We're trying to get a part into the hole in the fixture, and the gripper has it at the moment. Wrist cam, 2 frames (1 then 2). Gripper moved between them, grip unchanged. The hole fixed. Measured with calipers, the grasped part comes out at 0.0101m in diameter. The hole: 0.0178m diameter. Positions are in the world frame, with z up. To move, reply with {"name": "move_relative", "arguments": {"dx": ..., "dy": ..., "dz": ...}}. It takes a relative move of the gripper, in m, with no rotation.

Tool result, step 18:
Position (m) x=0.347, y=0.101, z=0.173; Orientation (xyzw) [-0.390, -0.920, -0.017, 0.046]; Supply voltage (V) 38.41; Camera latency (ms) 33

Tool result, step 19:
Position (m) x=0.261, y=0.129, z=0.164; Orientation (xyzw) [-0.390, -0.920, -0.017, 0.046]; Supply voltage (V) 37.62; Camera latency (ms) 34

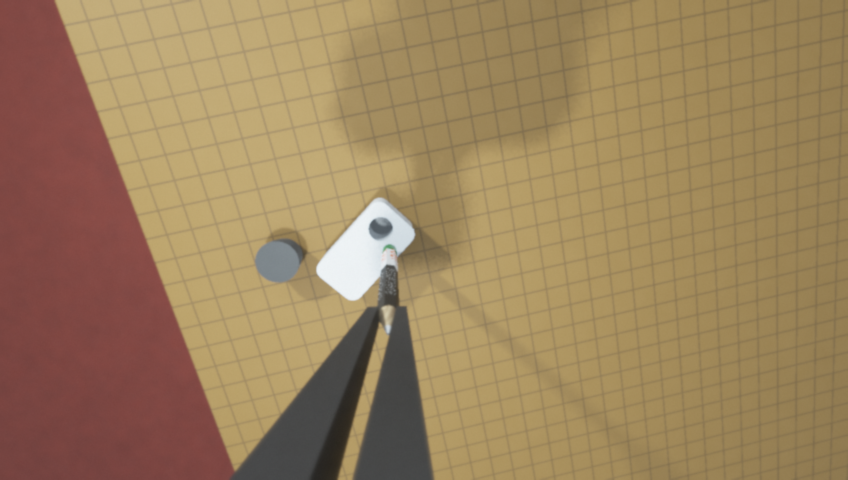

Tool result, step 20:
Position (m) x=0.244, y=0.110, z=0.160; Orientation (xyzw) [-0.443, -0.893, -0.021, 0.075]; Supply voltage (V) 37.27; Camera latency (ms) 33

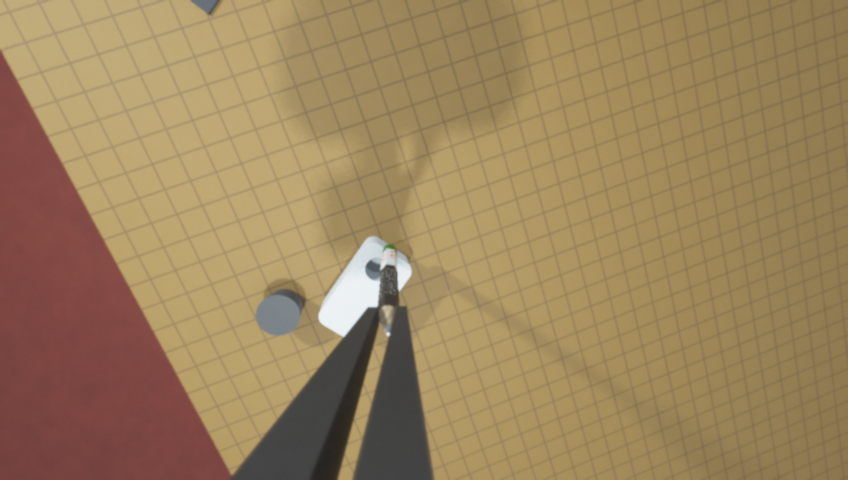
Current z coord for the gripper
0.160
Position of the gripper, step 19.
x=0.261, y=0.129, z=0.164
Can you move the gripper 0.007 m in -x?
{"name": "move_relative", "arguments": {"dx": -0.007, "dy": 0.000, "dz": 0.000}}
